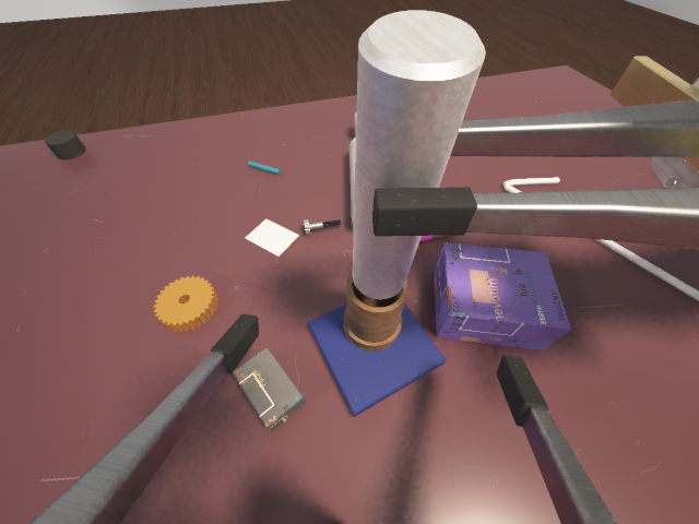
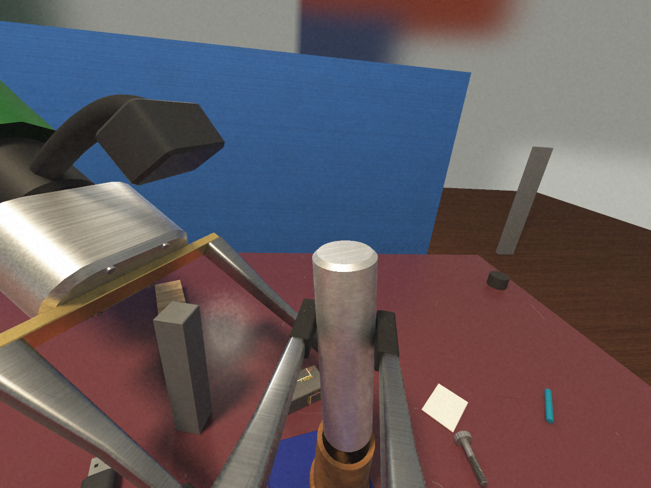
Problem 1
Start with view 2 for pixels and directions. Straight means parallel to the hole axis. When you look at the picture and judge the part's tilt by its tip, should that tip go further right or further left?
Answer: The tip should go further left.
